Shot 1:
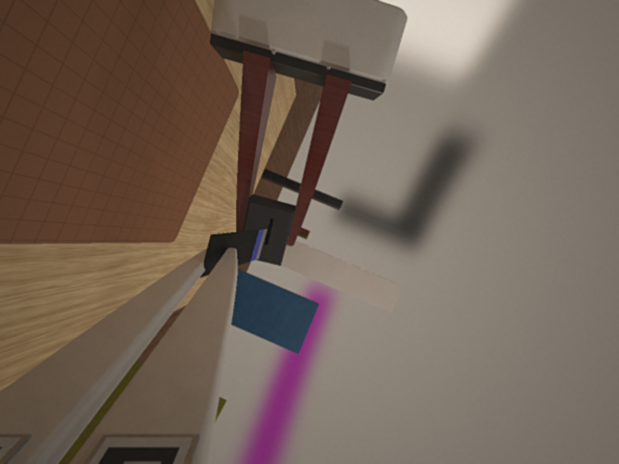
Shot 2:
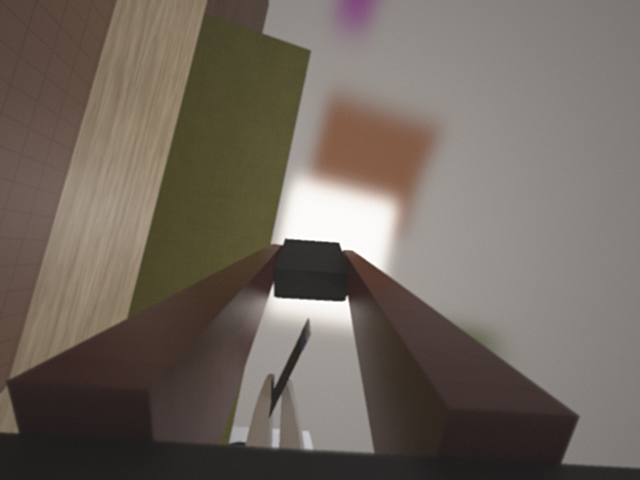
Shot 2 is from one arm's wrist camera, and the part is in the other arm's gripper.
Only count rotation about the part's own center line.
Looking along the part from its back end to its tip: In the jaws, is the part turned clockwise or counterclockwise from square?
Clockwise
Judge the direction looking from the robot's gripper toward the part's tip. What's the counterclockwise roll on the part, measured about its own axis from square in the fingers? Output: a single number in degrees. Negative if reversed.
-18.0
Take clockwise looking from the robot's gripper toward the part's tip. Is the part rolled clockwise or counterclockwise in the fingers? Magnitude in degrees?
18.0 deg clockwise
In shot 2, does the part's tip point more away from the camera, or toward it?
Toward
